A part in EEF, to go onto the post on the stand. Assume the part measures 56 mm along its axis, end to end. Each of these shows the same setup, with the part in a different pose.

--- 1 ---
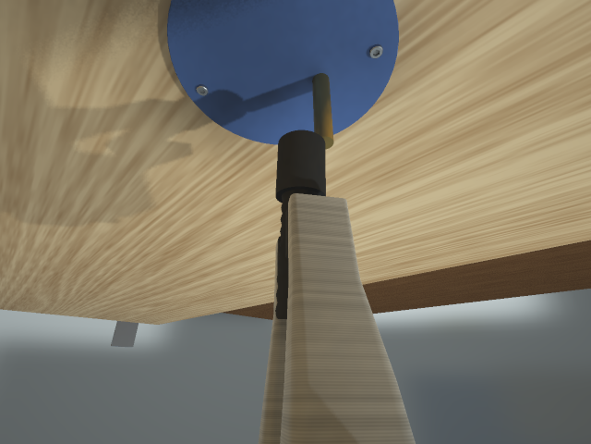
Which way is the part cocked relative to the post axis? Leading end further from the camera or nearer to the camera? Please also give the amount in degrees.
nearer, 7°

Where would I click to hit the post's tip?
(324, 143)

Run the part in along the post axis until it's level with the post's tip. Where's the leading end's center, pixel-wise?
(301, 141)

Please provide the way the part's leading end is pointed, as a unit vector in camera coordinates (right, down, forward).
[0.03, -0.94, 0.33]

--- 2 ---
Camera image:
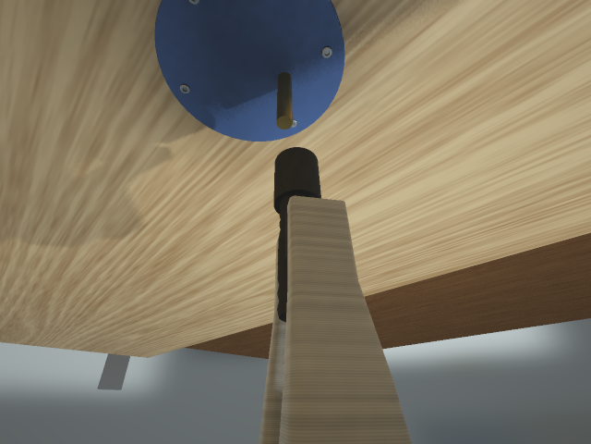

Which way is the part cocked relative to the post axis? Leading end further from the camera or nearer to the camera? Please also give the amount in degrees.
further, 1°

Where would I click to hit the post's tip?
(284, 123)

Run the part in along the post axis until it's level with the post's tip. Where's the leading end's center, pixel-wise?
(295, 126)

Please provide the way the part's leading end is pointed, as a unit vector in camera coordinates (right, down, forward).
[-0.01, -0.82, 0.57]

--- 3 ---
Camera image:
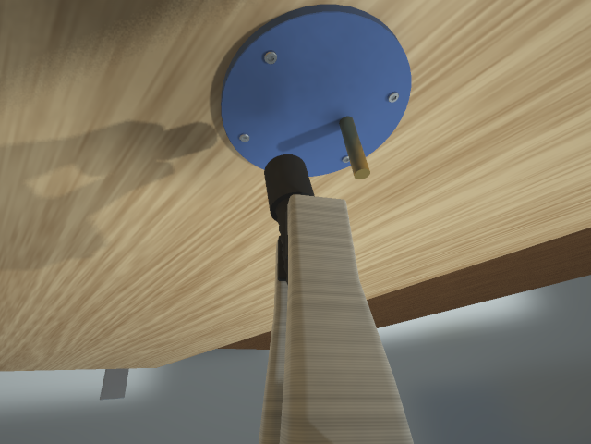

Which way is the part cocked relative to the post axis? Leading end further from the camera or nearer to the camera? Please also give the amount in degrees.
further, 7°

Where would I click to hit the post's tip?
(362, 174)

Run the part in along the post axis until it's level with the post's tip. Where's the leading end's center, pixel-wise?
(284, 168)

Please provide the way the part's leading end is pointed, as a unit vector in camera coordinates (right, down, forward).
[-0.15, -0.76, 0.63]

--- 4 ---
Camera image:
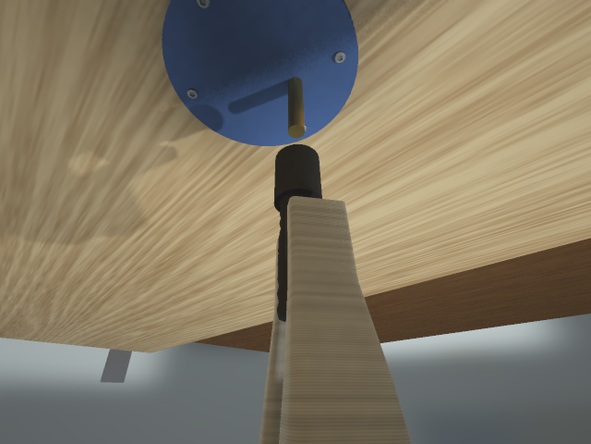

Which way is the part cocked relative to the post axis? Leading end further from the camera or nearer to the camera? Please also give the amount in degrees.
0°

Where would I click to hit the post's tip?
(296, 131)

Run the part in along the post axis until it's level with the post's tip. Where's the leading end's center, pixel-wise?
(296, 131)

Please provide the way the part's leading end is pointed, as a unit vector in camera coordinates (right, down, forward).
[0.00, -0.84, 0.53]

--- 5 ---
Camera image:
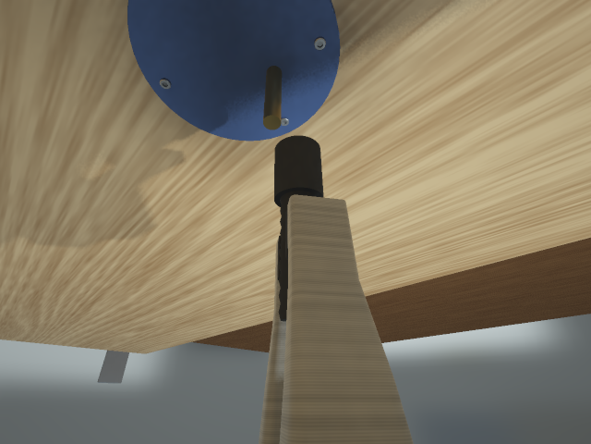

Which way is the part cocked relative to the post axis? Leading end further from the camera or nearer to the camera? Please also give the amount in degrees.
nearer, 8°

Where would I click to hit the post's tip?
(272, 122)

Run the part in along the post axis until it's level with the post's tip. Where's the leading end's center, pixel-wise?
(296, 127)

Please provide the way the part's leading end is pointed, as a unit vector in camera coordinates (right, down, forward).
[-0.01, -0.91, 0.41]

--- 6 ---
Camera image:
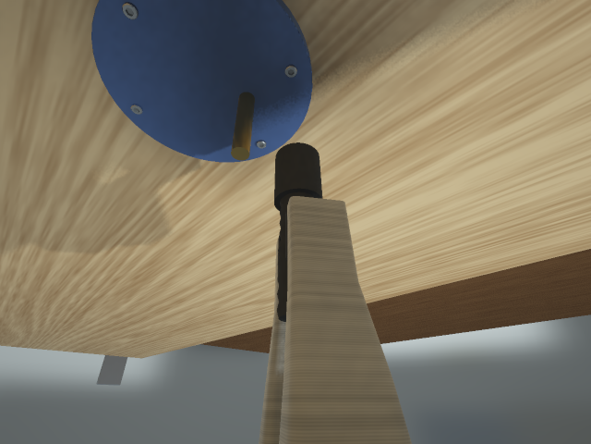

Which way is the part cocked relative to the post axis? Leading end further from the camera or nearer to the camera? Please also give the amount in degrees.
nearer, 1°

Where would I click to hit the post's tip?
(240, 153)

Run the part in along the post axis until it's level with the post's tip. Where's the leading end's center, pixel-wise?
(297, 157)

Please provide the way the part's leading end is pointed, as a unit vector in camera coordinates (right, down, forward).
[0.00, -0.86, 0.52]

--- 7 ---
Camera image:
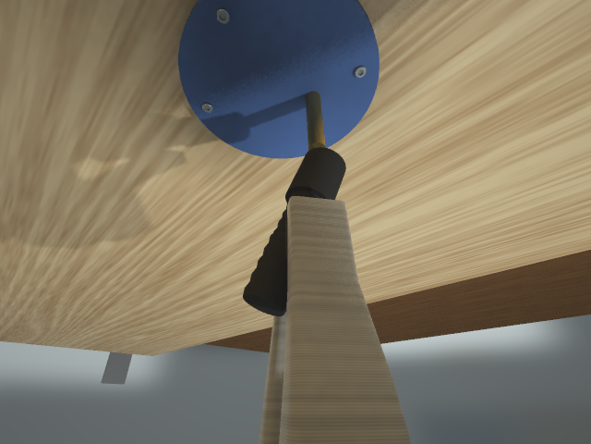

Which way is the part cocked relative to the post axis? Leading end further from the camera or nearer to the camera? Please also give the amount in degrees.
further, 7°

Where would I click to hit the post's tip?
(316, 149)

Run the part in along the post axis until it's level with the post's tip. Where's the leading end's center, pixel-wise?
(323, 148)

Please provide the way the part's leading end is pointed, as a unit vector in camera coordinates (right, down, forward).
[0.36, -0.76, 0.54]

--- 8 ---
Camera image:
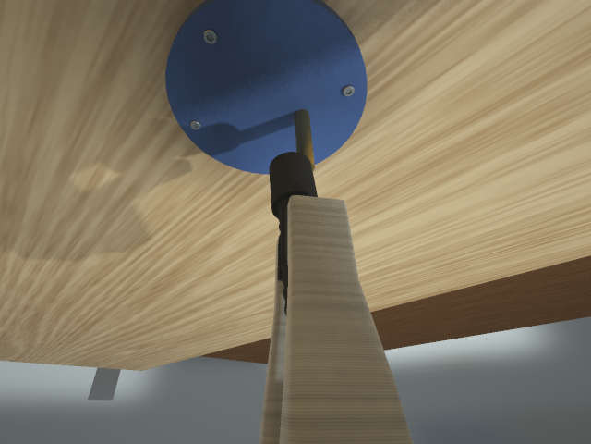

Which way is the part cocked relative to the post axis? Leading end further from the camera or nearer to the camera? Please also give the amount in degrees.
further, 4°

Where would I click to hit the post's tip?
(306, 167)

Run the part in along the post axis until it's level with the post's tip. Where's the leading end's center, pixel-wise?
(290, 166)

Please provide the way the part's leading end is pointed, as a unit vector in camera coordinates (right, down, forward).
[-0.08, -0.78, 0.62]
